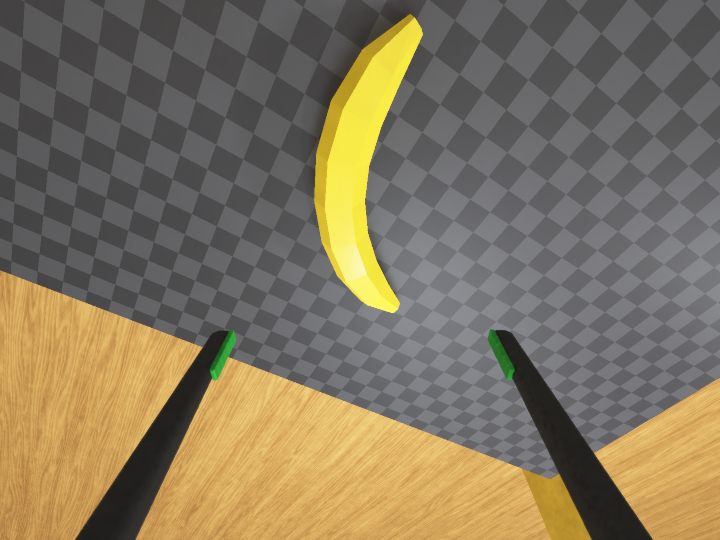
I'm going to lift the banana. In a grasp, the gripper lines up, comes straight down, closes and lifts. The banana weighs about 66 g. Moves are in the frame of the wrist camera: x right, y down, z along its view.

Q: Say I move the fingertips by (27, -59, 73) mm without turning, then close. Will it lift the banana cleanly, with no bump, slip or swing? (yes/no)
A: no

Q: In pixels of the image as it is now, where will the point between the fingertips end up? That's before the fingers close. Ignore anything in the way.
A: (410, 198)

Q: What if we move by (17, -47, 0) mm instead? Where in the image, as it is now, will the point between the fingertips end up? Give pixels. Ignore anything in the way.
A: (415, 185)

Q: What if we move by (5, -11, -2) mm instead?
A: (378, 298)
